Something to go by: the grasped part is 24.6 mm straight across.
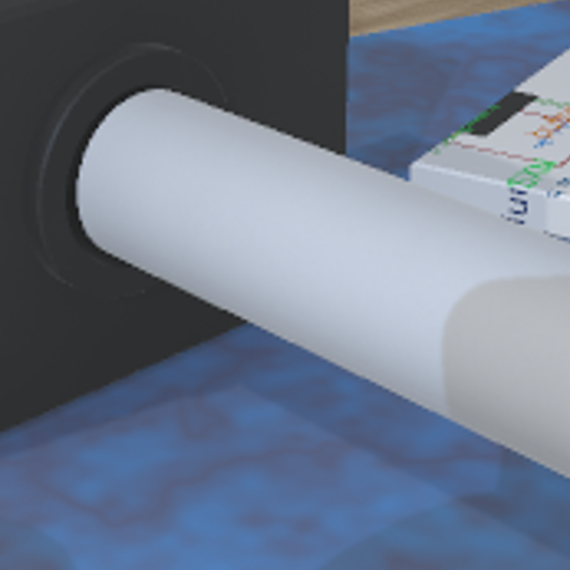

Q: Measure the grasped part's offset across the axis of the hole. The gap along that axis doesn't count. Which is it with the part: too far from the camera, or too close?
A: Too close to the camera, 1.1 mm.
